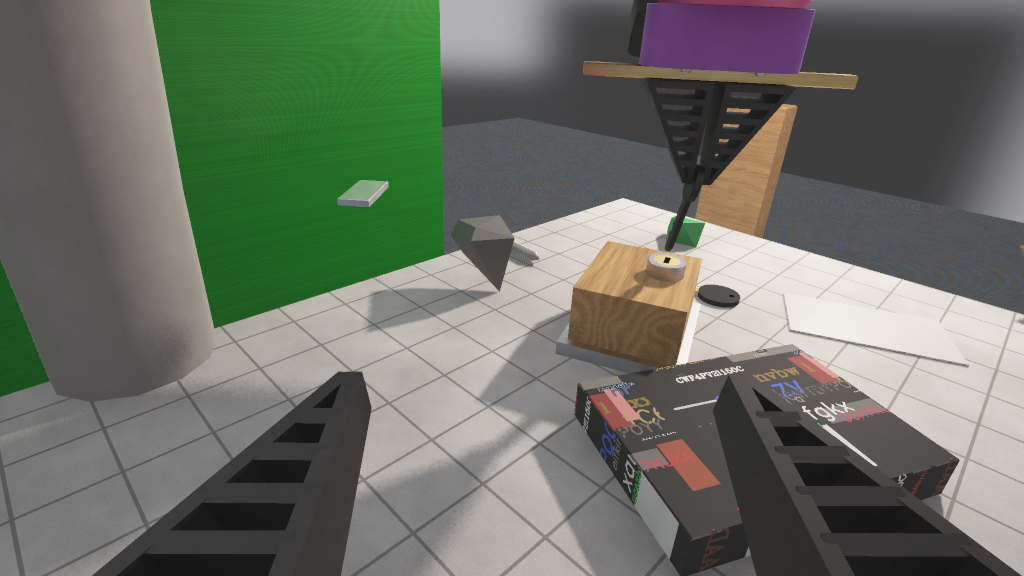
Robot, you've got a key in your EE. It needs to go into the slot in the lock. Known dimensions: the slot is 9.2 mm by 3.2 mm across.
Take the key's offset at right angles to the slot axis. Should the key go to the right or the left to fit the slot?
It should go to the right.

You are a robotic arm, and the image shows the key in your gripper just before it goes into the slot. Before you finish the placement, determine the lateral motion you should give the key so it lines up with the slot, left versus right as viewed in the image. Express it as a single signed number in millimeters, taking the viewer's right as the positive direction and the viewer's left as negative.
+1 mm

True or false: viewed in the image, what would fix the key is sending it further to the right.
True

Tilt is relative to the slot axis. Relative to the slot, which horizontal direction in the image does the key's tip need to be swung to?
Right

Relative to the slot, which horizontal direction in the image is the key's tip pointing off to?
Left
